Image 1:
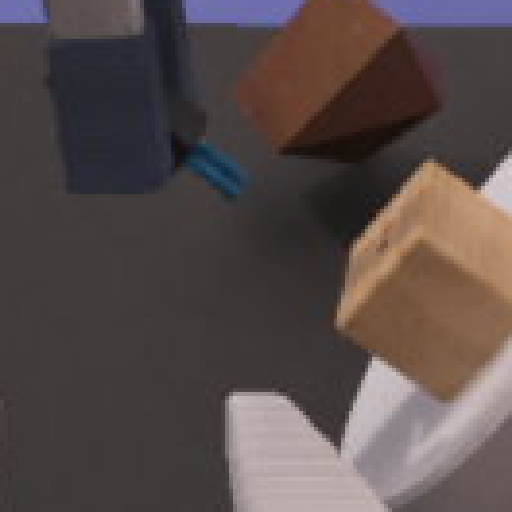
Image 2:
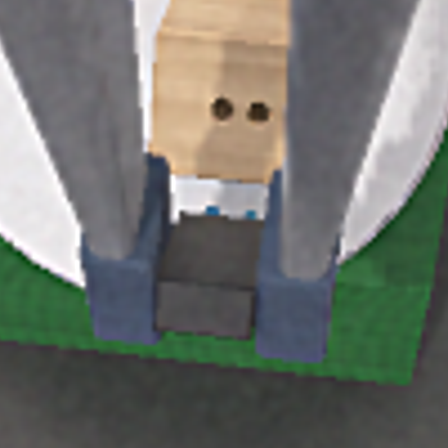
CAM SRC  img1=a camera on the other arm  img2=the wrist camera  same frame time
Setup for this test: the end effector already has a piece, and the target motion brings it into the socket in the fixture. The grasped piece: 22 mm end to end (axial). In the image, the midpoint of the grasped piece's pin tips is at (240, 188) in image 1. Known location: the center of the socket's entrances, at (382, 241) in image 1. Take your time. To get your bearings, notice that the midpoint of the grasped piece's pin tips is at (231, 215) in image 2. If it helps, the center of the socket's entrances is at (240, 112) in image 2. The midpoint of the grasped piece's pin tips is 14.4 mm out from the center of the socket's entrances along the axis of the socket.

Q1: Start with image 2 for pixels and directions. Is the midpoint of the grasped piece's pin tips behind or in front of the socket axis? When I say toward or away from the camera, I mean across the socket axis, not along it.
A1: Behind
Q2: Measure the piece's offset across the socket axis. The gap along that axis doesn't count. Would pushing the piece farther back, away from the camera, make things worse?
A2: Yes
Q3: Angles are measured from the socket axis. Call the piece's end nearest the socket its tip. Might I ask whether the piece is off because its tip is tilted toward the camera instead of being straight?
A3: No
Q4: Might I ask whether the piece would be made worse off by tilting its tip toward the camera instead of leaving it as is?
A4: No
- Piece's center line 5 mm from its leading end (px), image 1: (200, 157)
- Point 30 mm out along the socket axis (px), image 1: (133, 65)
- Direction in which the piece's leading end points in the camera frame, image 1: [0.78, 0.62, 0.07]
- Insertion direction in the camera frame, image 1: [0.82, 0.58, 0.05]
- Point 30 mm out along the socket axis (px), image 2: (203, 246)
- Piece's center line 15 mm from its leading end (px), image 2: (213, 277)
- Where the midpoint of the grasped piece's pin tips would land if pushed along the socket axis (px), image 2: (247, 153)
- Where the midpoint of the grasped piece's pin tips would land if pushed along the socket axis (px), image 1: (358, 272)
